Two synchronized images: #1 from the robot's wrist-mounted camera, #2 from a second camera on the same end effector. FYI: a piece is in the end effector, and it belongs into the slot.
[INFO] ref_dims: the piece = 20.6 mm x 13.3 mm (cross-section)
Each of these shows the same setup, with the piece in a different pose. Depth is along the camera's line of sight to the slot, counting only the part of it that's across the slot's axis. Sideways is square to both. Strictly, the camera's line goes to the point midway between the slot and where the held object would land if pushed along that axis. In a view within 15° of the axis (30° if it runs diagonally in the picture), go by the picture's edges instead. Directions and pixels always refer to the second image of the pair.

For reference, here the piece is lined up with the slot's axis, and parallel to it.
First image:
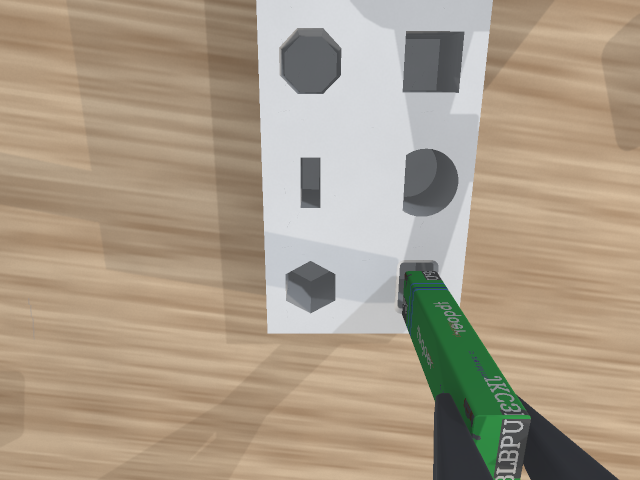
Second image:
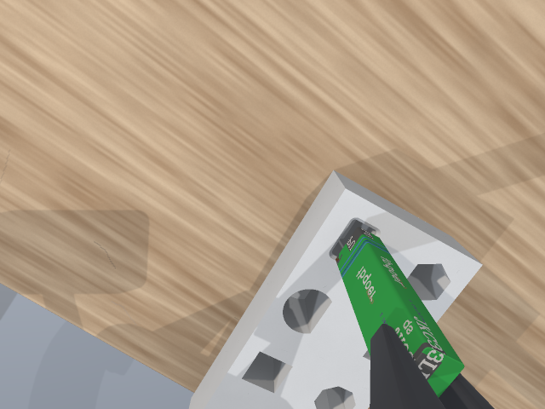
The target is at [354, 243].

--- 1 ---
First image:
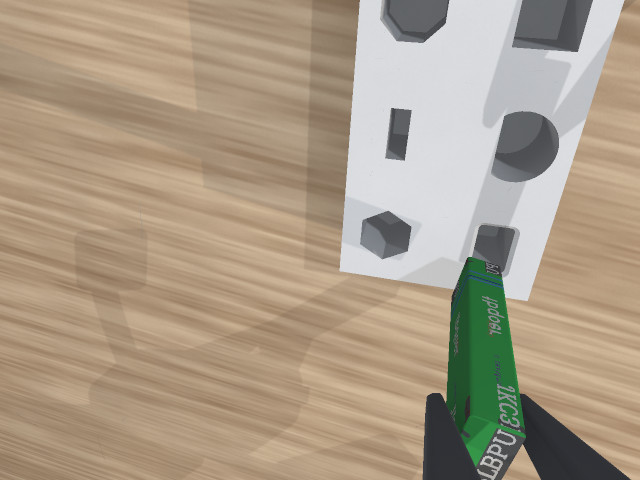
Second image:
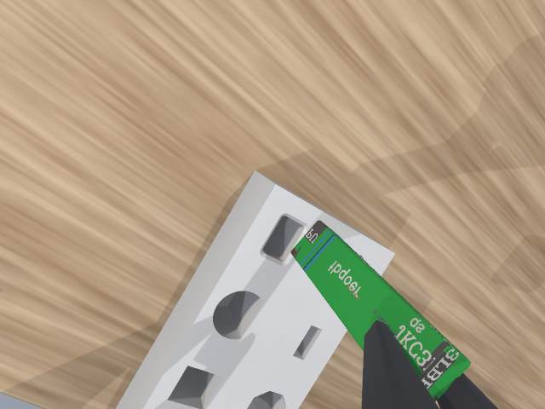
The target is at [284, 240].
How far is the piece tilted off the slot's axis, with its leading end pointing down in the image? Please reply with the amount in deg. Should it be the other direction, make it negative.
-6
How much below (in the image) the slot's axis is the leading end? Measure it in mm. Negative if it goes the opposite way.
-2.9
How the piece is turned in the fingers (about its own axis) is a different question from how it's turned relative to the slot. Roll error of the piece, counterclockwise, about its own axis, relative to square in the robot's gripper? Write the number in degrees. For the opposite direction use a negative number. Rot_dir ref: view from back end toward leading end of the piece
-12
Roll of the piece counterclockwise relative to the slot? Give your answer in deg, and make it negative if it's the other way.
-9
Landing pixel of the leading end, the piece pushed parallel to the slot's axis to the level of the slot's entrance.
[301, 232]

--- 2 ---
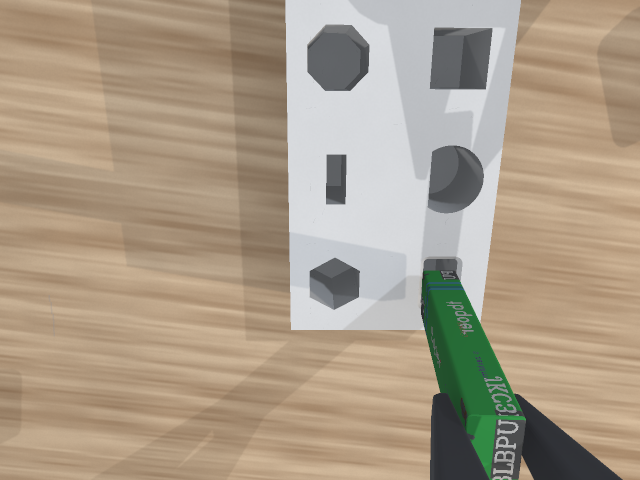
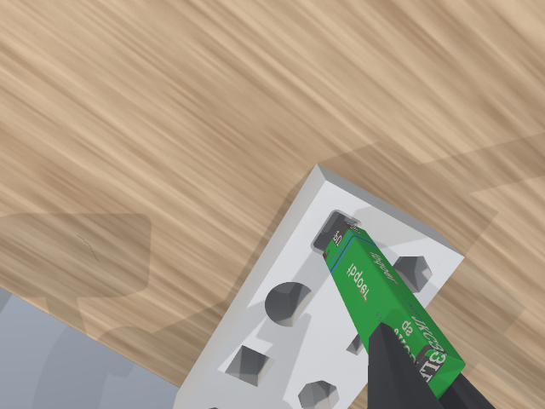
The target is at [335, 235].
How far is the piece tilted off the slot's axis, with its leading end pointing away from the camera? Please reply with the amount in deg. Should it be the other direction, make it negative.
-4
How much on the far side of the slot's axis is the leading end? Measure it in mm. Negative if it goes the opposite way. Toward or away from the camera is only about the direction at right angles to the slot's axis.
1.6
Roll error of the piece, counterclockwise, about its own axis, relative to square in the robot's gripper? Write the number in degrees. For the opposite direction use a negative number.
2
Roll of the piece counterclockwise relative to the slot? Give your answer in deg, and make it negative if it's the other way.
2
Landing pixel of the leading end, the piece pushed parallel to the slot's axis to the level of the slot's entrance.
[341, 237]

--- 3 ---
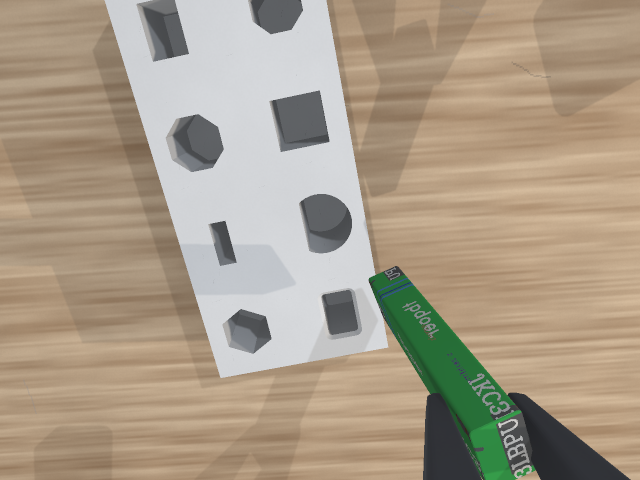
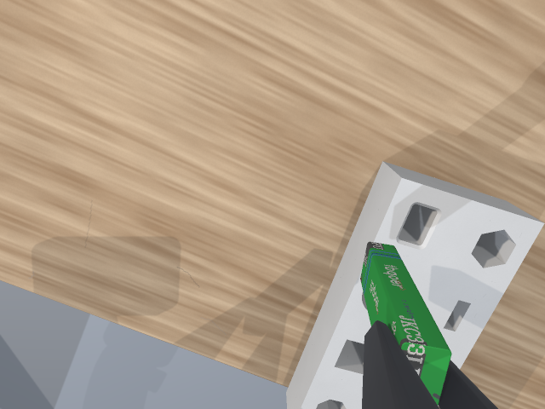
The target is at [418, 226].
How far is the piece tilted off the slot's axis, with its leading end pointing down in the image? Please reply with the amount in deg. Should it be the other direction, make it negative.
6
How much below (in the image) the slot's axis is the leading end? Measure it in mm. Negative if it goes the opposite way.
9.5
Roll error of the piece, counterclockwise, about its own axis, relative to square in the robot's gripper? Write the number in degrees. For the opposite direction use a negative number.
22
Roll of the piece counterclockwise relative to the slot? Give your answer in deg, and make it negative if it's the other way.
11
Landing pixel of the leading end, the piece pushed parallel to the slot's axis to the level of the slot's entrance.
[366, 242]

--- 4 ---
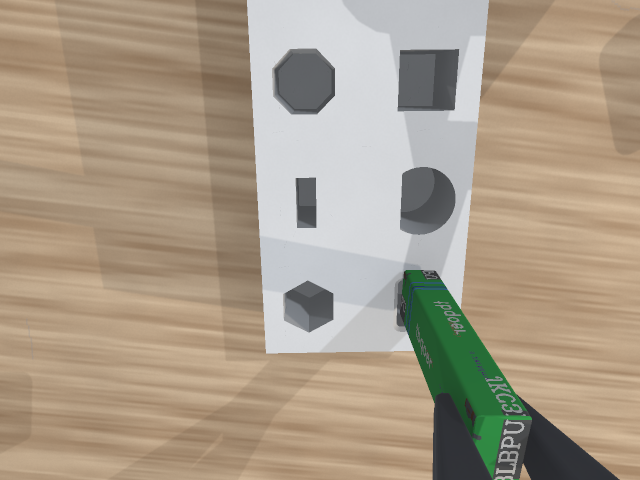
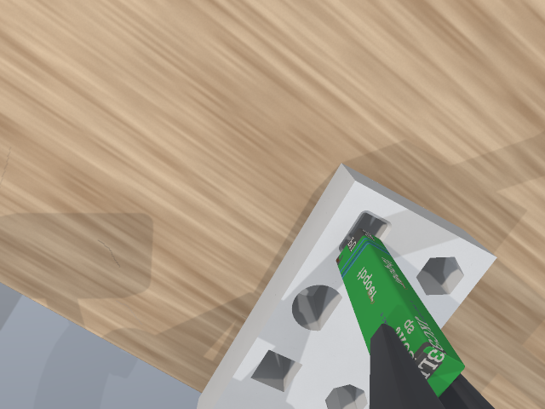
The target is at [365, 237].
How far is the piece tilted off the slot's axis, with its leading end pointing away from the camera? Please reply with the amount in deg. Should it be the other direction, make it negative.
1
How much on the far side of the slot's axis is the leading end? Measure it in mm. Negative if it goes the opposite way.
3.3
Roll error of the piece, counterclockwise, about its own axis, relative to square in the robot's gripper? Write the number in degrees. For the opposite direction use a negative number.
-2
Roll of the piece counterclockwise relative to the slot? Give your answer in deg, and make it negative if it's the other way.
-3
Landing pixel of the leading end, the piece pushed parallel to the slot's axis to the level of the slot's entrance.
[357, 248]
